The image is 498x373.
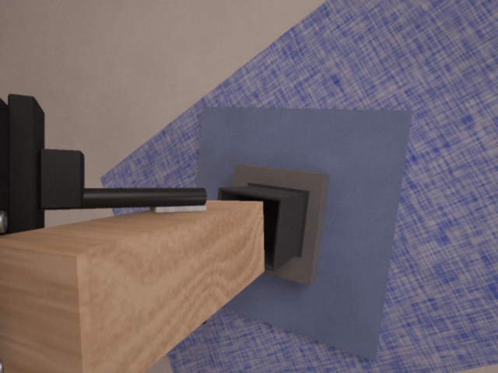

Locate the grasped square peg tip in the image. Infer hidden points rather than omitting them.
[233, 233]
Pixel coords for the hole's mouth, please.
[245, 227]
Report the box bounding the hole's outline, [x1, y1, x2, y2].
[215, 192, 278, 266]
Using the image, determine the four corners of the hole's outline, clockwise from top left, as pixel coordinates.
[221, 192], [278, 201], [271, 266], [215, 251]
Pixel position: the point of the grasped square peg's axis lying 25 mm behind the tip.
[205, 245]
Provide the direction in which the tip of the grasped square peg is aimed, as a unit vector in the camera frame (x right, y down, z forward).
[0.42, -0.06, 0.91]
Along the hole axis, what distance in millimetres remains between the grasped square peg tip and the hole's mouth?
11.5 mm
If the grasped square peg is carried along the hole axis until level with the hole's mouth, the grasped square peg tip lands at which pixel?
[244, 230]
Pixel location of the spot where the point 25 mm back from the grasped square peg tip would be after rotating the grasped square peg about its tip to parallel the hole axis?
[204, 243]
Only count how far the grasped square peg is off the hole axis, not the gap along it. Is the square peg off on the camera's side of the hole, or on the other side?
the other side
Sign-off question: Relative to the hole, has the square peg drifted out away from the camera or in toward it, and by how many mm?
Out away from the camera, 0.9 mm
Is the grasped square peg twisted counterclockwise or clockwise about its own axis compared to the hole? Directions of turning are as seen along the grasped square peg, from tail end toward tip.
Counterclockwise
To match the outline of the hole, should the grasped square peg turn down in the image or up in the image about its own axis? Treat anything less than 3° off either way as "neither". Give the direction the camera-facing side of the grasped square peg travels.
Down
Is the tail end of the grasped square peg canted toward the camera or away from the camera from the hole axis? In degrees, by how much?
1° toward
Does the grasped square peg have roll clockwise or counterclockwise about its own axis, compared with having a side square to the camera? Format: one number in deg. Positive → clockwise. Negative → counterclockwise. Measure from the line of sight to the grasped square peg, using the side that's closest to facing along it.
24
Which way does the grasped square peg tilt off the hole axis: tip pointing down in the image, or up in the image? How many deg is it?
2° up
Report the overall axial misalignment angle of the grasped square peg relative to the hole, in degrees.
2
